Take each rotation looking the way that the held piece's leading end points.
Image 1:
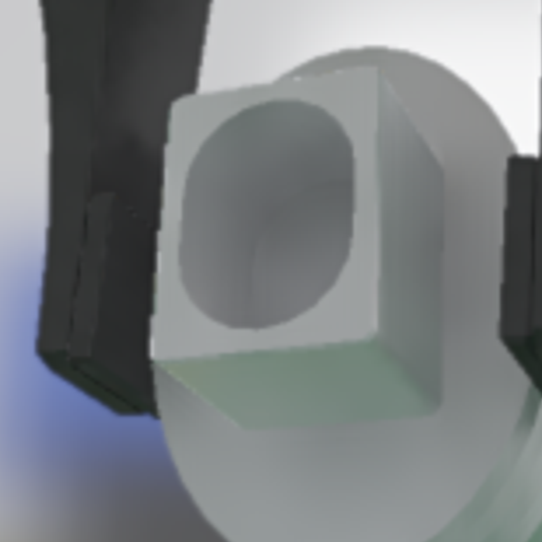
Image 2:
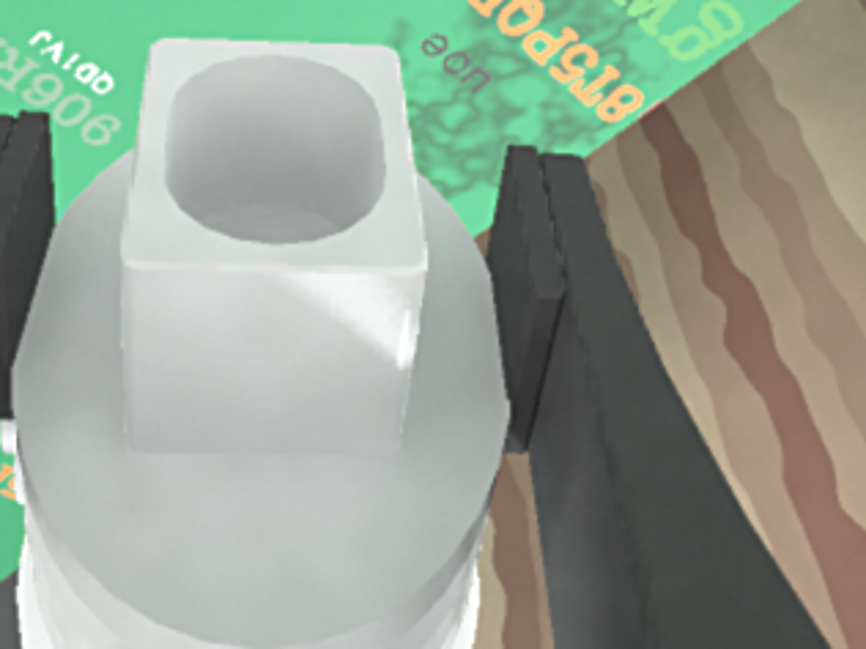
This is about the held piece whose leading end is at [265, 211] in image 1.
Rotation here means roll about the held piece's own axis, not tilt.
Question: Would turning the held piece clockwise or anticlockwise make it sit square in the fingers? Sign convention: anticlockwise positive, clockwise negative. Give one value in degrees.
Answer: 3
